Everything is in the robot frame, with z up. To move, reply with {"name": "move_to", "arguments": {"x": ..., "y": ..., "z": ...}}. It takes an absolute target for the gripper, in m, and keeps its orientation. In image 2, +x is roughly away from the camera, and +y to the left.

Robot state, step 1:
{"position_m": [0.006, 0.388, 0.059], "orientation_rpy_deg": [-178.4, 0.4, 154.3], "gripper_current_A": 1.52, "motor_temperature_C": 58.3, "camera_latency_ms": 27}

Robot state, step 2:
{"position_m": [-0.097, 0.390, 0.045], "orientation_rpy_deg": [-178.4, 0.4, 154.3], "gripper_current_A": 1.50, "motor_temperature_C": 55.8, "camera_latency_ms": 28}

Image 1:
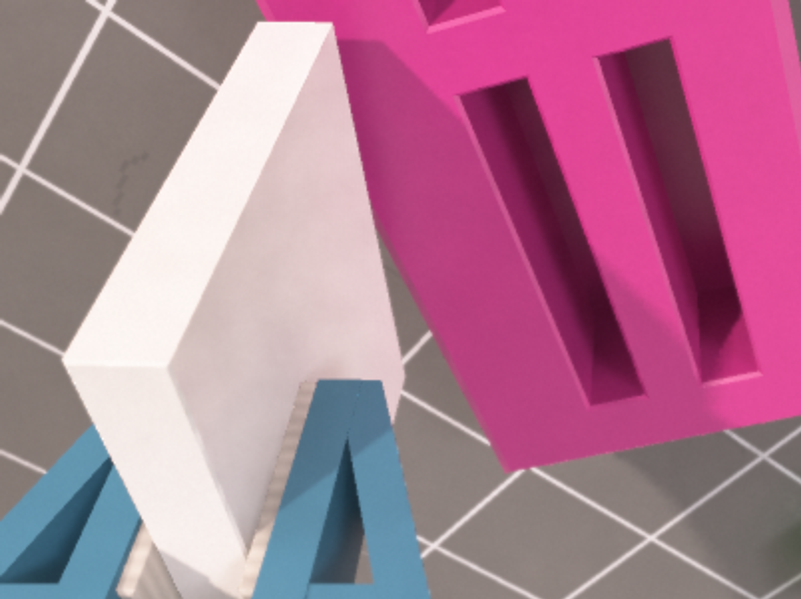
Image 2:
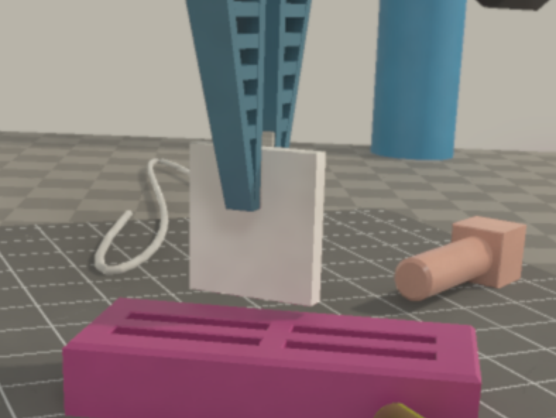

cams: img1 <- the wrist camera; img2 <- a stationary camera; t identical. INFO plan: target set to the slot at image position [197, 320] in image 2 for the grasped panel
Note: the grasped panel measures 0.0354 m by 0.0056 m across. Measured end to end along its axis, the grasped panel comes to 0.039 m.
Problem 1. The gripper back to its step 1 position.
{"name": "move_to", "arguments": {"x": 0.006, "y": 0.388, "z": 0.059}}
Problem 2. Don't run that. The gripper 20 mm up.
{"name": "move_to", "arguments": {"x": -0.097, "y": 0.390, "z": 0.065}}
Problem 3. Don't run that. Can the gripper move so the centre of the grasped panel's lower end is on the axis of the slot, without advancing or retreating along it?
{"name": "move_to", "arguments": {"x": -0.111, "y": 0.404, "z": 0.045}}
